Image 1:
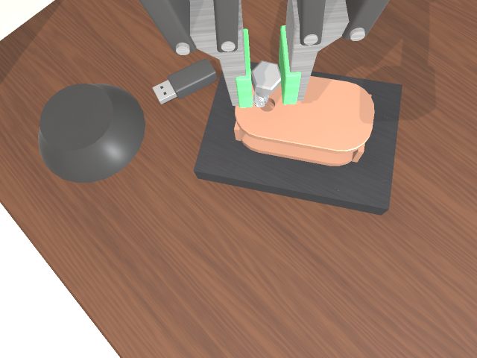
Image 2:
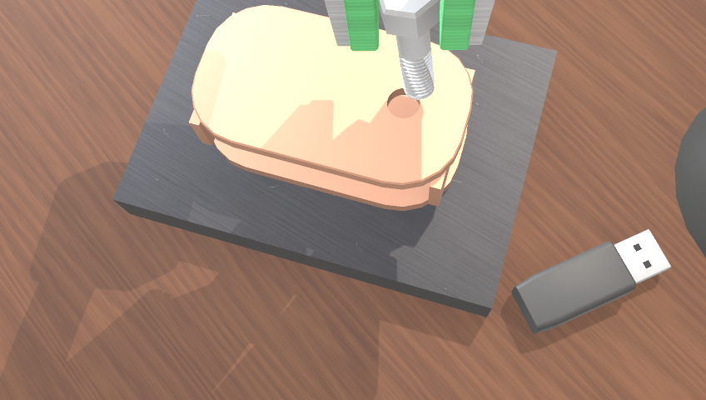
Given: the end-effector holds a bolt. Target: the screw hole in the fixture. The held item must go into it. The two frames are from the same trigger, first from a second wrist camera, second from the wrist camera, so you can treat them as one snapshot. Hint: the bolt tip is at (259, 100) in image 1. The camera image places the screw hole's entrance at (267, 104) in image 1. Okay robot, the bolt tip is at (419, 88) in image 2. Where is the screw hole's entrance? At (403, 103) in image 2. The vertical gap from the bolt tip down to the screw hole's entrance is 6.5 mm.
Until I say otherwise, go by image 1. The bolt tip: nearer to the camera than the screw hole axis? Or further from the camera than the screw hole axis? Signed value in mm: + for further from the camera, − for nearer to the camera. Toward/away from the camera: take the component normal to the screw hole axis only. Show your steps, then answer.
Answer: Image 1: tip at (259, 100), screw hole at (267, 104)
Image 2: tip at (419, 88), screw hole at (403, 103)
Let g be the gap along the axis, d the offset away from image 1's camera, and s the offset to the right in image 1
s ≈ -3.9 mm
In image 1 it looks 2.1 mm out along the axis: 0.5 g + 0.87 d + 0.02 s = 2.1
In image 2 it looks 3.7 mm out along the axis: 0.43 g - 0.9 d + 0.07 s = 3.7
Solving: g = 6.6 mm, d = -1.3 mm
Final answer: -1.3
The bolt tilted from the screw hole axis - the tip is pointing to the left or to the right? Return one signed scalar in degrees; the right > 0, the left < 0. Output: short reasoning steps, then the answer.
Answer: Tip at (259, 100)
30 mm back along its center line: (265, 77)
If it were straight, that would be at (259, 65)
The difference has a component of 6.8 px to the right
At about 2.23 px/mm, that's 6.8 / 2.23 = 3.0 mm
Its back end leans asin(3.0 / 30) = 6° that way, so its tip points to the left
Final answer: -6
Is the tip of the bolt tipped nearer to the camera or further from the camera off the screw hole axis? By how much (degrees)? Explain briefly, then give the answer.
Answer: Tip at (259, 100)
30 mm back along its center line: (265, 77)
If it were straight, that would be at (259, 65)
The difference has a component of 10.8 px nearer to the camera
At about 1.9 px/mm, that's 10.8 / 1.9 = 5.7 mm
Its back end leans asin(5.7 / 30) = 11° that way, so its tip points further from the camera
Final answer: 11° further
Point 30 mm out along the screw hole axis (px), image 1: (267, 71)
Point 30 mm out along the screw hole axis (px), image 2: (403, 44)
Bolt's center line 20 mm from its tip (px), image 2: (412, 34)
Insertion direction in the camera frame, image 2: [0.07, 0.31, 0.95]
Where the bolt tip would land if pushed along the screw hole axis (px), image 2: (418, 99)
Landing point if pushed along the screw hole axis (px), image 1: (260, 106)
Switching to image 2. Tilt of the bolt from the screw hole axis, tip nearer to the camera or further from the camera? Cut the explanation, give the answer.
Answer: Nearer
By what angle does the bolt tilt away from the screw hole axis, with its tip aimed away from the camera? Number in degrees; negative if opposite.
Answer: -11
